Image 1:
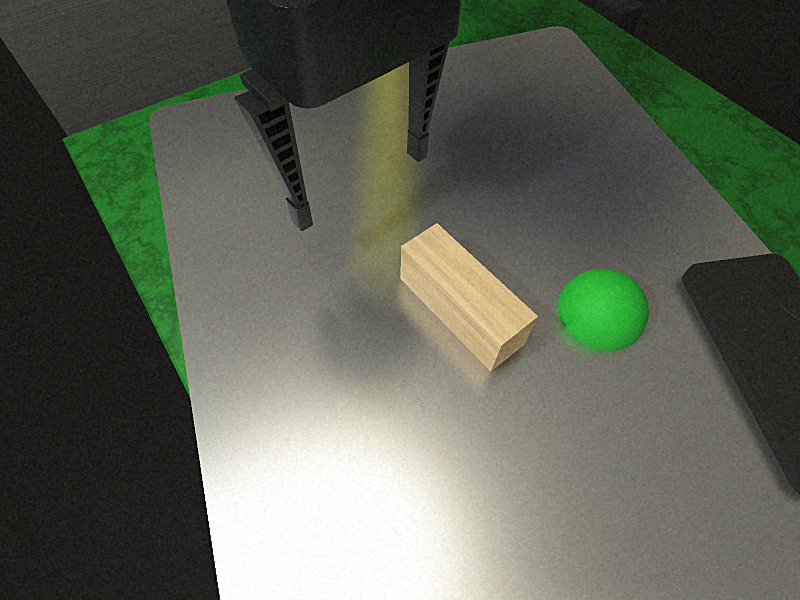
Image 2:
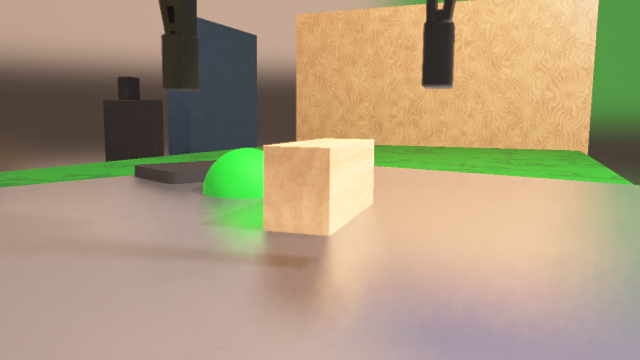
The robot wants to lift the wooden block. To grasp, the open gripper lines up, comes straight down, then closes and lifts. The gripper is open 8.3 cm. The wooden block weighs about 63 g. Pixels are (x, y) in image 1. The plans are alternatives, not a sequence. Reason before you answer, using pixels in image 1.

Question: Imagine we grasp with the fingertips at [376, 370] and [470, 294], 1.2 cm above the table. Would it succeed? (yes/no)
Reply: Way in: a finger hits the wooden block at [484, 277].
Answer: no

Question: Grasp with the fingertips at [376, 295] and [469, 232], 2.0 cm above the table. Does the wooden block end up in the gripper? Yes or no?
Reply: Way in: clear.
The fingers overlap it by 1.8 cm from their tips.
Width at the pads: 3.0 cm
Once gripped, the pads press on it head-on.
Weight: about 63 g
Center of mass: [463, 295], 3.5 cm horizontally from the middle of where it's gripped
The pads can hold that.
Answer: Yes
